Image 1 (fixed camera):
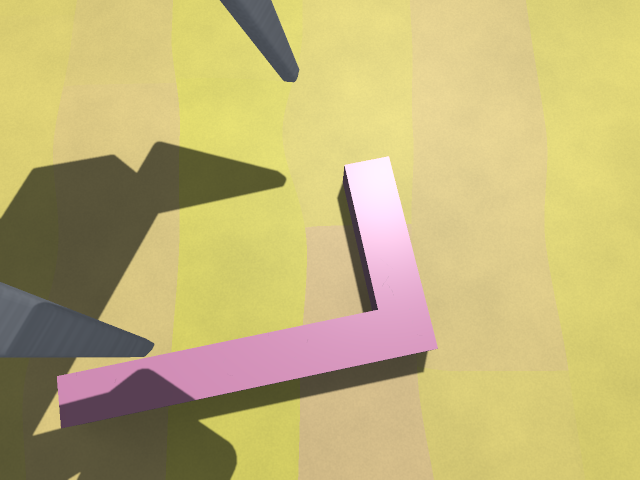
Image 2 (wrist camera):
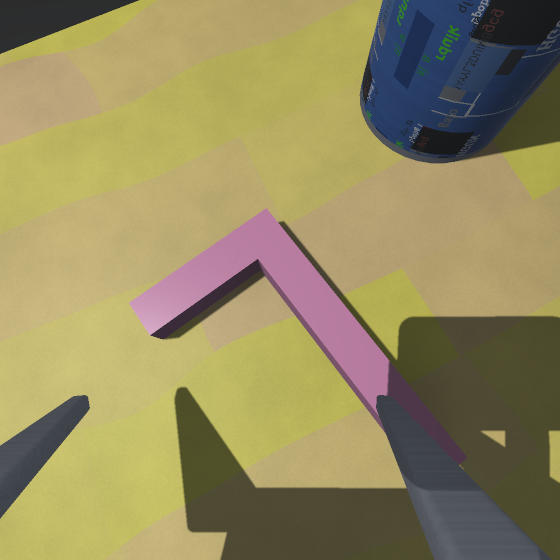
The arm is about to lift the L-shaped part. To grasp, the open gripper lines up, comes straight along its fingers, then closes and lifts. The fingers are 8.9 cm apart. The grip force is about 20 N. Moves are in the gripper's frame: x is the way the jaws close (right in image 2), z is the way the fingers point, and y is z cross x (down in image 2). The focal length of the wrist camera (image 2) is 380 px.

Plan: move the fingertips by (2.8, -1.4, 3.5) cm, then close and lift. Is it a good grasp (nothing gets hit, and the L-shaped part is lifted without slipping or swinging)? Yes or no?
No
